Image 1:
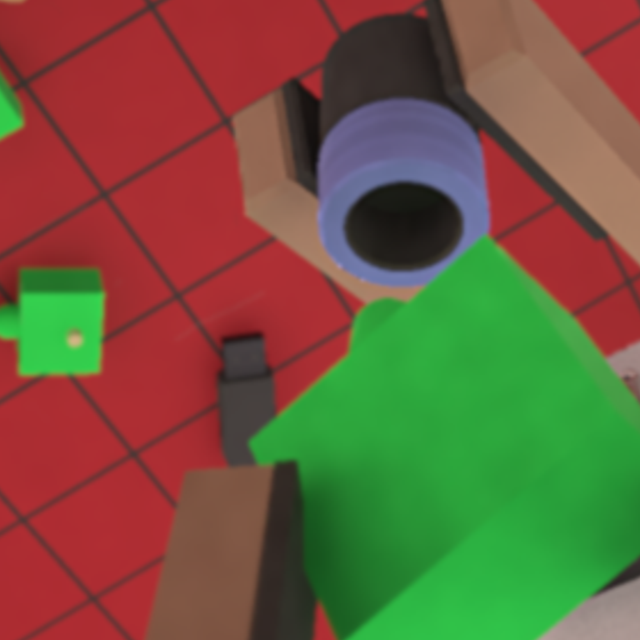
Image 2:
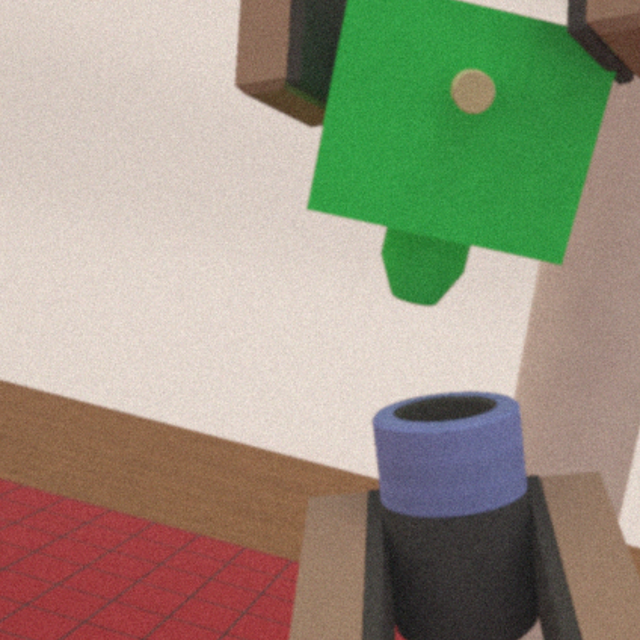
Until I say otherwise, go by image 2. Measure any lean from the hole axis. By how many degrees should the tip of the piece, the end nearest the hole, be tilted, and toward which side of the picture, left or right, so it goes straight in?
19° to the right

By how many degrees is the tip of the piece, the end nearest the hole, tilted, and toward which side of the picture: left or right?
19° to the left

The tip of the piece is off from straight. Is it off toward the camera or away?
away

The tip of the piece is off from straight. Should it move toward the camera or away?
toward

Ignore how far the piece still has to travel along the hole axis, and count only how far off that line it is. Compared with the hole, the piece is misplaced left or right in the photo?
Left

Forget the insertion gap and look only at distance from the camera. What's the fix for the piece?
Move it toward the camera.

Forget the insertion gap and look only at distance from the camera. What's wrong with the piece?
Too far from the camera.
